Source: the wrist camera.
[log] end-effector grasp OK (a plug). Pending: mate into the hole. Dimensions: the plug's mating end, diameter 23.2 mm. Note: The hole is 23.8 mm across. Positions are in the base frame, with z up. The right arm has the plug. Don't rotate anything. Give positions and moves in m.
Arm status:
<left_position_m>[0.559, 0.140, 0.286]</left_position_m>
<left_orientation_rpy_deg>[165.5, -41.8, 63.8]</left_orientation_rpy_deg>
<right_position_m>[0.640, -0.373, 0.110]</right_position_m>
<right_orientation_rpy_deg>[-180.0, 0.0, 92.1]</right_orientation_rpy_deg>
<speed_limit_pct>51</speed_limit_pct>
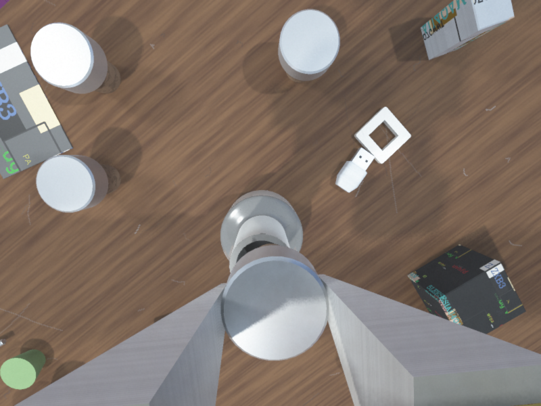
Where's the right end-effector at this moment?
[0.640, -0.373, 0.110]
